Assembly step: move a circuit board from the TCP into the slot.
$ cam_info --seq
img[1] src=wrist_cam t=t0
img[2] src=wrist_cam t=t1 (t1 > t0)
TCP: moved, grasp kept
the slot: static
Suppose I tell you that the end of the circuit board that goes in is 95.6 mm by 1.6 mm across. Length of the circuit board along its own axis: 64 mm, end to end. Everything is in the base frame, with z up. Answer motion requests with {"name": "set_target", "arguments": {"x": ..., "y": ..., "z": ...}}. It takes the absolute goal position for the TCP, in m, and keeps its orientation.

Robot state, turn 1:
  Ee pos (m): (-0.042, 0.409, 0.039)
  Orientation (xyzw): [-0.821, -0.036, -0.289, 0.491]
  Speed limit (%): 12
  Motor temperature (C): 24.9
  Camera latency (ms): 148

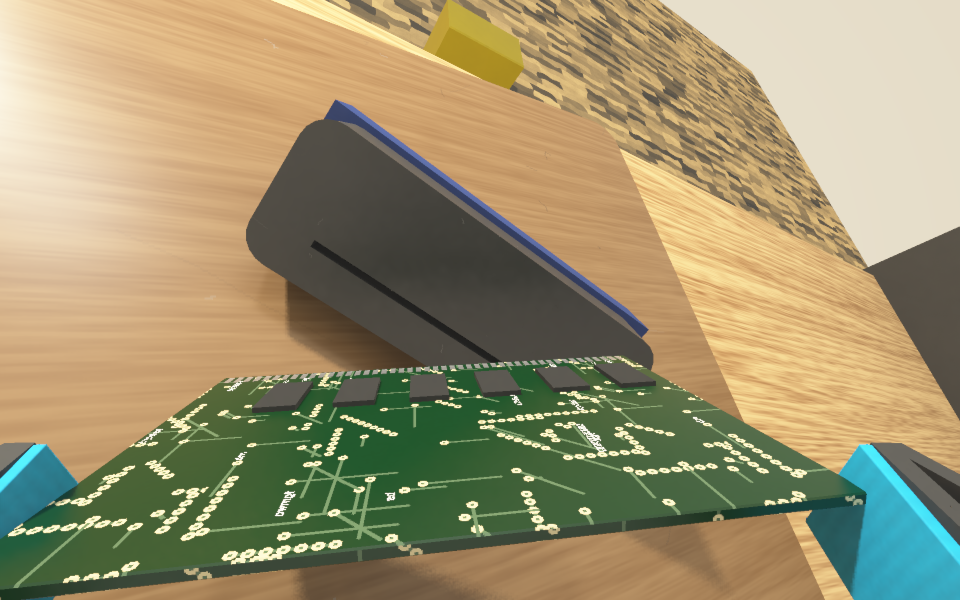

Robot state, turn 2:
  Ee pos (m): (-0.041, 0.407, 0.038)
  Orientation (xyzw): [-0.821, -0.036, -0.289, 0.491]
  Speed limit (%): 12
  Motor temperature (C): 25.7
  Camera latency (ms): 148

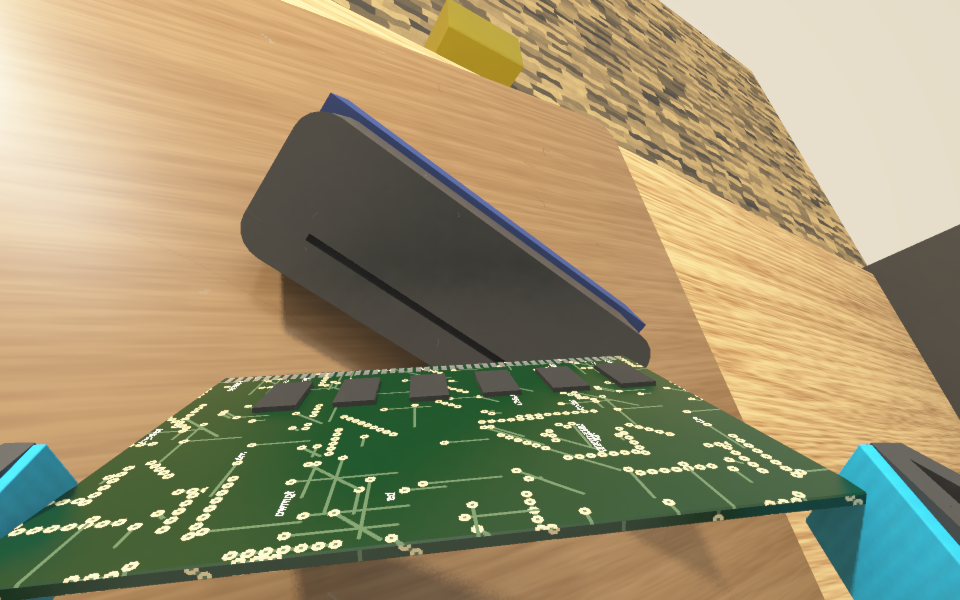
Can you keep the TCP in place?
{"name": "set_target", "arguments": {"x": -0.041, "y": 0.407, "z": 0.038}}
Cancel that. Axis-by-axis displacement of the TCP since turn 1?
(0.001, -0.002, -0.001)
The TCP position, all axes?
(-0.041, 0.407, 0.038)
